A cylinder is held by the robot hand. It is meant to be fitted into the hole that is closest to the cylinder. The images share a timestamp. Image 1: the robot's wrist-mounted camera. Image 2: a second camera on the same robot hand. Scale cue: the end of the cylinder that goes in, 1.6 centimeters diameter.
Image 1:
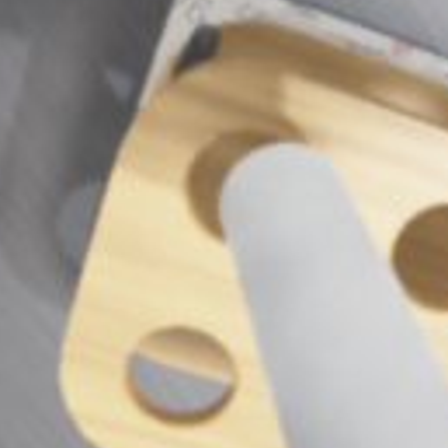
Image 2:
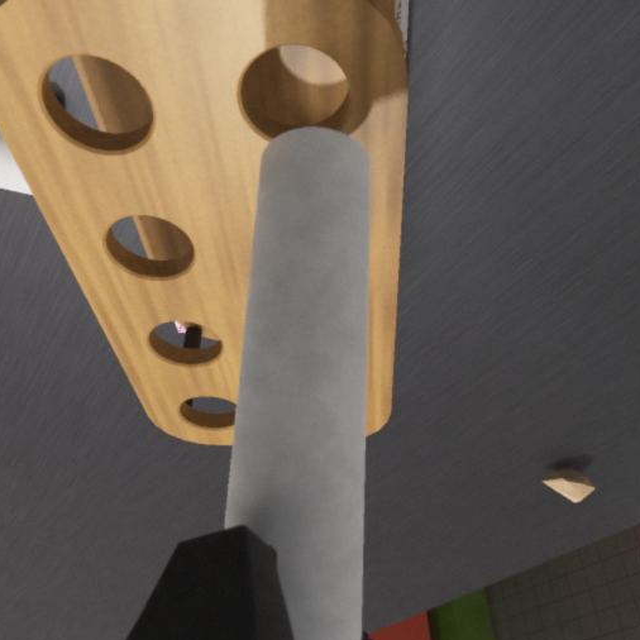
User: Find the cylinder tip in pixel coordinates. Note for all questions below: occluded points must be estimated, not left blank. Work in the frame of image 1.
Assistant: (280, 197)
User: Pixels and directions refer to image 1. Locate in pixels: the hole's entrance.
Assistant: (245, 189)
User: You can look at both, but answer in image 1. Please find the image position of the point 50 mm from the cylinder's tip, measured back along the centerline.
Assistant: (370, 423)
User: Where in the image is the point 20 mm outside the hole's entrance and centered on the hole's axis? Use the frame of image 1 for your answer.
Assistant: (239, 240)
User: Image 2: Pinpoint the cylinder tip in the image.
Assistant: (316, 158)
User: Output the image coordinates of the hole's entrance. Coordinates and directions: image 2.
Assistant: (295, 99)
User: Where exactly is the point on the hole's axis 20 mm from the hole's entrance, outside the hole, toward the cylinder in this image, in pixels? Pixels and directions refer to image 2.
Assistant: (290, 190)
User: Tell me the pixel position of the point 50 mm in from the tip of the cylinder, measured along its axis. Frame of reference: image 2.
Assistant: (296, 495)
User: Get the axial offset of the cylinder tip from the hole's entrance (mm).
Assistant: 9 mm
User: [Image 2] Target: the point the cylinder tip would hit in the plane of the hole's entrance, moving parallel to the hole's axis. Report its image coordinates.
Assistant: (317, 122)
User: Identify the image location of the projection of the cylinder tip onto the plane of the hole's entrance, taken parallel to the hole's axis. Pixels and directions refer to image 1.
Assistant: (281, 178)
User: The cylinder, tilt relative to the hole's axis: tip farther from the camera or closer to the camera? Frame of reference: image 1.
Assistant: closer
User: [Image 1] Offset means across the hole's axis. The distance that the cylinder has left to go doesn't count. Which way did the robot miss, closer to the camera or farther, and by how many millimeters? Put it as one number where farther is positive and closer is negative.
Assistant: -2 mm
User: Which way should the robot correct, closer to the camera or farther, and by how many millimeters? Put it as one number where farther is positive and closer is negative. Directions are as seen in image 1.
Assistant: +2 mm
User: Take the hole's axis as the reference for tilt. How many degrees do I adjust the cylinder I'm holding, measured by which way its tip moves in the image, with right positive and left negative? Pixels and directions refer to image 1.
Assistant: 10°
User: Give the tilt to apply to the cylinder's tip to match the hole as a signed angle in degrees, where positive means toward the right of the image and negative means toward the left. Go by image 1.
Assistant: +10°
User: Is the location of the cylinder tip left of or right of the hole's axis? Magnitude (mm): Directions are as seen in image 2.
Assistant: right, 3 mm
